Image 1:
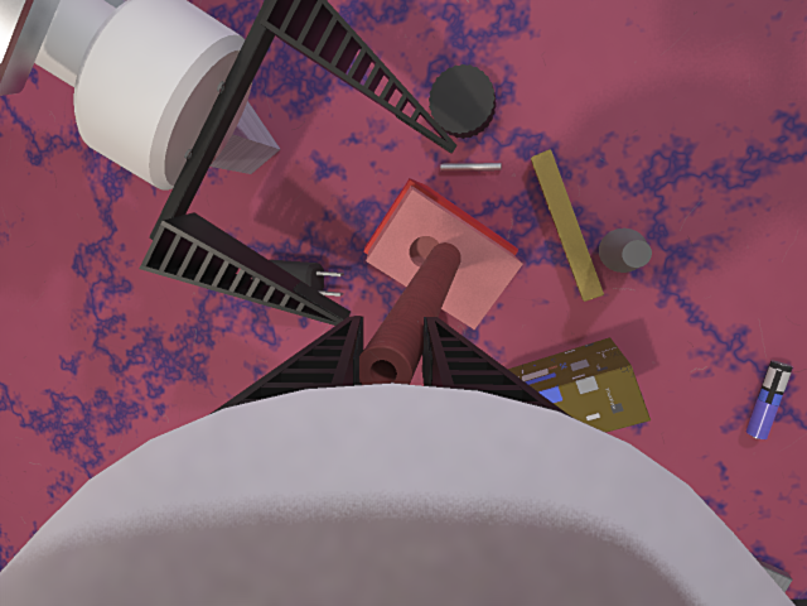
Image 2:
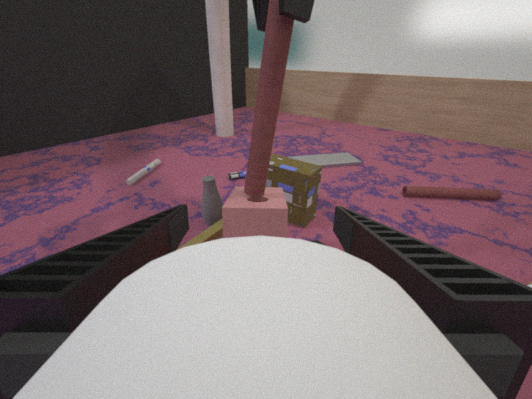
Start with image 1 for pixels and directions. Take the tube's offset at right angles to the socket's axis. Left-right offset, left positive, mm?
-9.3 mm
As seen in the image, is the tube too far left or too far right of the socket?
Too far right
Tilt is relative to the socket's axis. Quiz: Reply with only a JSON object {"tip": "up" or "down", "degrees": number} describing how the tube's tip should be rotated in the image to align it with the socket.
{"tip": "down", "degrees": 2}
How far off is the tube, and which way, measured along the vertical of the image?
2.4 mm toward the bottom
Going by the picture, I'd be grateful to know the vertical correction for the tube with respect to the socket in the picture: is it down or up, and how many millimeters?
Up, 2.4 mm
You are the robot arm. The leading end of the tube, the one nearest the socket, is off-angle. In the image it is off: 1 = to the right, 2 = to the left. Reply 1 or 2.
1
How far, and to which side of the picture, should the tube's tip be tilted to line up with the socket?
13° to the left
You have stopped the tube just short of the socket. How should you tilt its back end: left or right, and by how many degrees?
Right, 13°
